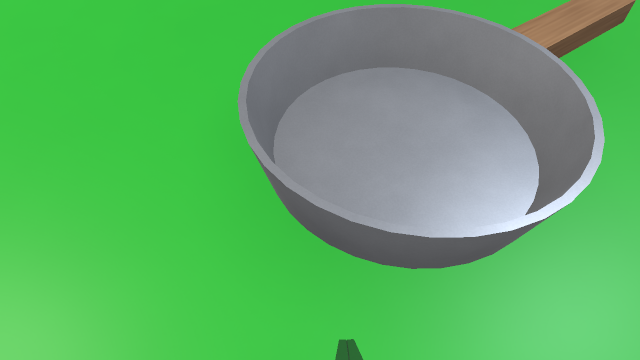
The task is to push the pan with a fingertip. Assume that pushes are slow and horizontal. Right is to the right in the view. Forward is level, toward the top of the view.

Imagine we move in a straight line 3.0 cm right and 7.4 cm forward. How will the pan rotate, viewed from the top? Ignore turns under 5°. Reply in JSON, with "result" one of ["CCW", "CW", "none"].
{"result": "none"}

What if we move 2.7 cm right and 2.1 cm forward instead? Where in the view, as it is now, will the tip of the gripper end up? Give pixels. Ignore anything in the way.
[422, 297]

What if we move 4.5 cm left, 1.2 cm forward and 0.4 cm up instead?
[207, 316]

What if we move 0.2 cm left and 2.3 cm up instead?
[343, 330]
